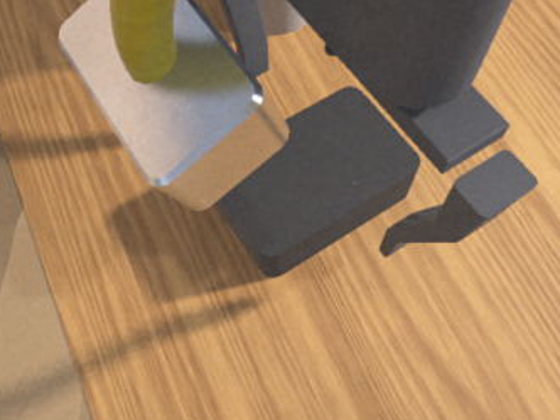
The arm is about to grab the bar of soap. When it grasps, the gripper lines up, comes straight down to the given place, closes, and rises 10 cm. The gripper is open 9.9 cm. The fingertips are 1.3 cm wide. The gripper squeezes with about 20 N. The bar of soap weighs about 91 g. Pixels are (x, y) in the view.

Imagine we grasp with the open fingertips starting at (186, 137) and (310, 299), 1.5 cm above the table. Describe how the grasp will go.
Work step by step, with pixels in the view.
Way in: clear.
The fingers overlap it by 1.0 cm from their tips.
Width at the pads: 5.4 cm
Once gripped, the pads press on it head-on.
Weight: about 91 g
Center of mass: (312, 180), 3.7 cm horizontally from the middle of where it's gripped
The pads can hold that.
Answer: It's held firmly, and lifts cleanly.
